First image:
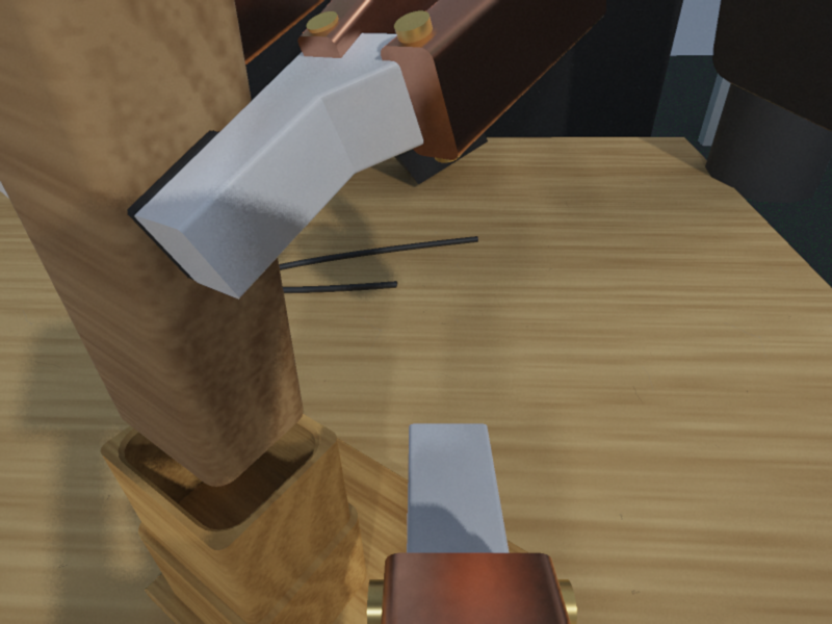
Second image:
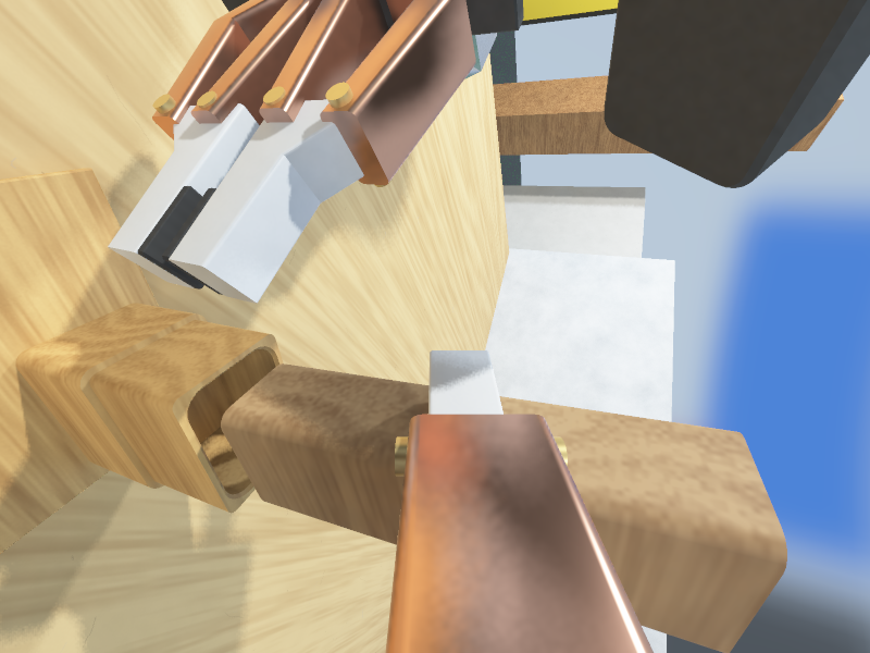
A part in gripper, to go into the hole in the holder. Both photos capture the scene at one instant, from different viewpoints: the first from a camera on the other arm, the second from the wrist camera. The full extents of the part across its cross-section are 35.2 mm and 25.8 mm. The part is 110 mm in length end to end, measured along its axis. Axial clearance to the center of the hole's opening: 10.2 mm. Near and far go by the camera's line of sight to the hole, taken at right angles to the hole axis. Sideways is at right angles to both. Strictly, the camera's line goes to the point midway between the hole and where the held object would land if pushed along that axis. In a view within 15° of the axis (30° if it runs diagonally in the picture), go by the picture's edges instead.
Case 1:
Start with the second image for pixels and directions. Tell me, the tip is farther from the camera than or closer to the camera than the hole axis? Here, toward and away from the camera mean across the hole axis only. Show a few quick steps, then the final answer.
The second image: tip at x=276, y=432, hole at x=252, y=421
The first image: tip at x=212, y=410, hole at x=219, y=442
Let g be the gap along the axis, d the offset away from the second image's camera, and s the offset downward in the second image
s ≈ 0.8 mm
In the second image it looks 7.2 mm out along the axis: 0.75 g + 0.66 d = 7.2
In the first image it looks 1.0 mm across the axis (right is positive): -0.85 d + 0.53 s = 1.0
Solving: g = 10.2 mm, d = -0.7 mm
=> Closer
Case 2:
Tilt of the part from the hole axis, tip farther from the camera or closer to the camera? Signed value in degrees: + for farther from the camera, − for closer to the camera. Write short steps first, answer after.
Tip at x=276, y=432
50 mm back along its center line: x=433, y=469
If it were straight, that would be at x=434, y=479
The difference has a component of 2.6 px closer to the camera
At about 1.06 px/mm, that's 2.6 / 1.06 = 2.5 mm
Its rear end leans asin(2.5 / 50) = 3° that way, so its tip points farther from the camera
=> 3
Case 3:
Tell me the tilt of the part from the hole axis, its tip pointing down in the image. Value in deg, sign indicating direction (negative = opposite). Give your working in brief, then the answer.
Tip at x=276, y=432
50 mm back along its center line: x=433, y=469
If it were straight, that would be at x=434, y=479
The difference has a component of 9.9 px up in the image
At about 4.34 px/mm, that's 9.9 / 4.34 = 2.3 mm
Its rear end leans asin(2.3 / 50) = 3° that way, so its tip points down in the image
=> 3
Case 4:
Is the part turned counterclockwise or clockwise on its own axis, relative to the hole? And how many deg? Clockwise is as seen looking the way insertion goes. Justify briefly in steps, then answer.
Across its tip, its midline runs from x=243, y=467 to x=303, y=402
Matched to the hole, that would run from x=242, y=466 to x=303, y=403
So it's rolled about 1° counterclockwise
=> Counterclockwise, 1°
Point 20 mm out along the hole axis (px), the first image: x=196, y=381
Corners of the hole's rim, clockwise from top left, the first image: x=111, y=447, x=217, y=372, x=326, y=438, x=221, y=538
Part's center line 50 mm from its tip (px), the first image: x=145, y=209
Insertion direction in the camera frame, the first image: [0.02, 0.80, 0.60]
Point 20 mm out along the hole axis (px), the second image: x=305, y=437
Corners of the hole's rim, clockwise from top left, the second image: x=182, y=405, x=269, y=341, x=299, y=432, x=234, y=504
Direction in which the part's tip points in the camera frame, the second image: [-0.93, -0.08, 0.36]
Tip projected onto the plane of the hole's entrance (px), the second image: x=249, y=424
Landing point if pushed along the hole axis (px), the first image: x=223, y=440
